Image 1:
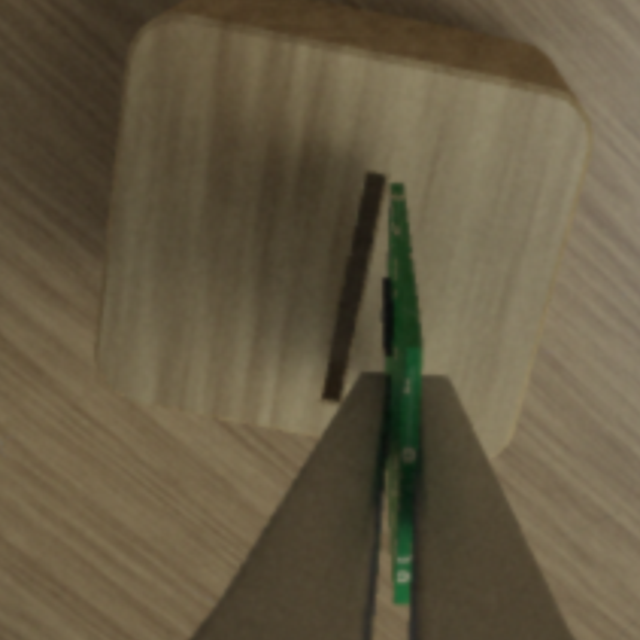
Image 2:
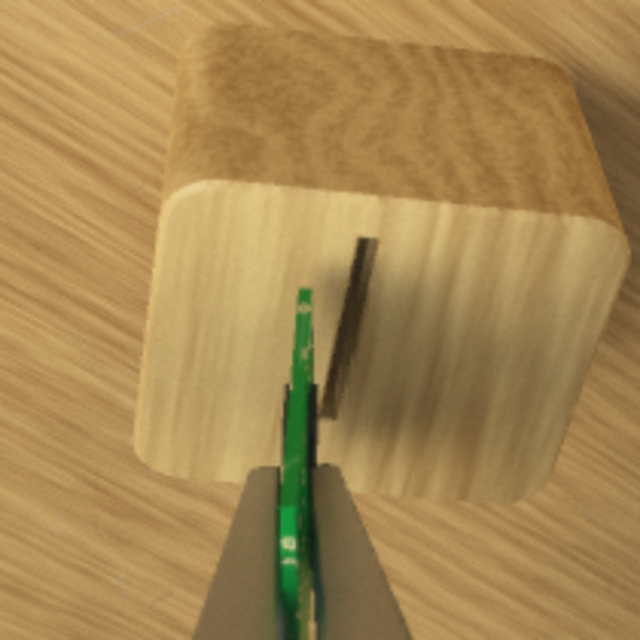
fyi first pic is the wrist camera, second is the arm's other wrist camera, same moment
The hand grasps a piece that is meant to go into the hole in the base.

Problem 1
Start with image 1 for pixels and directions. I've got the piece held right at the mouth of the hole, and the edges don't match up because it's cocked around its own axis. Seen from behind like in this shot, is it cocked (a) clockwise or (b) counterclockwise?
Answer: b
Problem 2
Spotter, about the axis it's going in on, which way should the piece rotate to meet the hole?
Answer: Clockwise
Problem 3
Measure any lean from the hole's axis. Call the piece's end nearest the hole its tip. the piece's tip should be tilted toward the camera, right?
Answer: no
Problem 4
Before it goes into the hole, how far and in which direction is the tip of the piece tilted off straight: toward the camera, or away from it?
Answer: 9° toward the camera
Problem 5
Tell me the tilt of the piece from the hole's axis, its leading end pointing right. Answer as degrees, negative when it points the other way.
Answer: -4
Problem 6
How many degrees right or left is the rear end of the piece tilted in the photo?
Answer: 4° right.
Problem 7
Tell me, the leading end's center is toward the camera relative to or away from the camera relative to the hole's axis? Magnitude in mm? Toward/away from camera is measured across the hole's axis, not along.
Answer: toward, 2.7 mm
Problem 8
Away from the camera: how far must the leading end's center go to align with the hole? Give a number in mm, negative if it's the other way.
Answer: 2.7
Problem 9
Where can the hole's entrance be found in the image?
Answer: [352, 292]
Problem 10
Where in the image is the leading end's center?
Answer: [392, 298]
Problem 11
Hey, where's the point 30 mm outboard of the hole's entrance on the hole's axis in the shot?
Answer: [335, 408]
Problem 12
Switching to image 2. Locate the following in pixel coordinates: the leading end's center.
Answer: [307, 394]
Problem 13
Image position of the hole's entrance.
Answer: [347, 335]
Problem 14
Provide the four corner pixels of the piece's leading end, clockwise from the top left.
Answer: [298, 286], [312, 286], [316, 495], [303, 495]
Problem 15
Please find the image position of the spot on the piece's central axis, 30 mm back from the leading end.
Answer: [293, 609]
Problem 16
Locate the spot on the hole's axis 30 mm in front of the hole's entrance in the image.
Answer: [362, 560]
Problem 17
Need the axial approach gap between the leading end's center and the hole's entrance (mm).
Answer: 6.9 mm
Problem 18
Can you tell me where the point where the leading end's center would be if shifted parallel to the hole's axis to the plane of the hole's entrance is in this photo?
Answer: [306, 349]
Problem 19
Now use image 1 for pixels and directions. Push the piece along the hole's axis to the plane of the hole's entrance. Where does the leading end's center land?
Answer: [393, 277]
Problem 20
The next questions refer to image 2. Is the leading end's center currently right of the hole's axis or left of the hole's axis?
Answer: left
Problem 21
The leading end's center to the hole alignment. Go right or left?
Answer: right
